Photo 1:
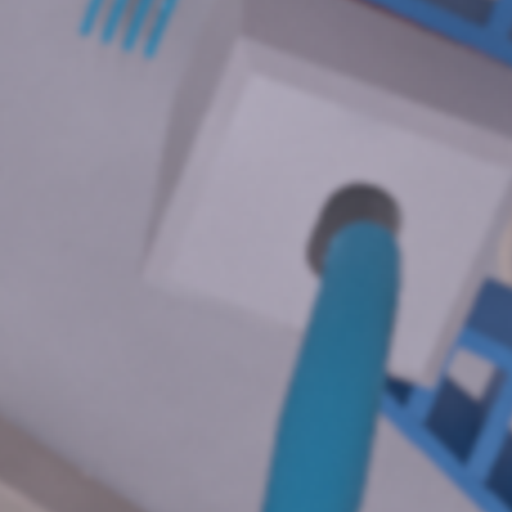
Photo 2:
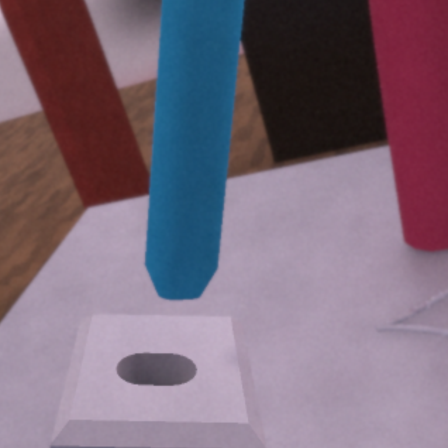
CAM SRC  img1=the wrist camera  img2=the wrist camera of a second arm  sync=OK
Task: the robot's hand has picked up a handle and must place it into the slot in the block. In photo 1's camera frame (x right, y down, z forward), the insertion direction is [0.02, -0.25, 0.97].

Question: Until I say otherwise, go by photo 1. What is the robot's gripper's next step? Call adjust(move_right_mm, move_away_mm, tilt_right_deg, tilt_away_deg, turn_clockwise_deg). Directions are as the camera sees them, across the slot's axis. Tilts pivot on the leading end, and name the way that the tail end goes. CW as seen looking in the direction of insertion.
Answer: adjust(-1.1, 2.6, 6, 6, 20)
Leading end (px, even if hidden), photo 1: x=367, y=262
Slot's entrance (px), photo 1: x=354, y=236
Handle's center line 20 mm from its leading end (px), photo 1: x=348, y=345
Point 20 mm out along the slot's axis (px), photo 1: x=359, y=334
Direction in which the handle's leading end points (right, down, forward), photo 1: [0.13, -0.15, 0.98]
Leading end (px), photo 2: x=179, y=294
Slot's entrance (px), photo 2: x=156, y=368
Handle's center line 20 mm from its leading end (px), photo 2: x=191, y=141
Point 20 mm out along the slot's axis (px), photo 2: x=158, y=234
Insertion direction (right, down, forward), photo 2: [-0.01, 0.92, 0.40]
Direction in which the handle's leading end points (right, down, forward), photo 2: [-0.07, 0.96, 0.27]
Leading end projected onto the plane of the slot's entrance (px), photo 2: x=177, y=368
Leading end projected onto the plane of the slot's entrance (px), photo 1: x=364, y=209
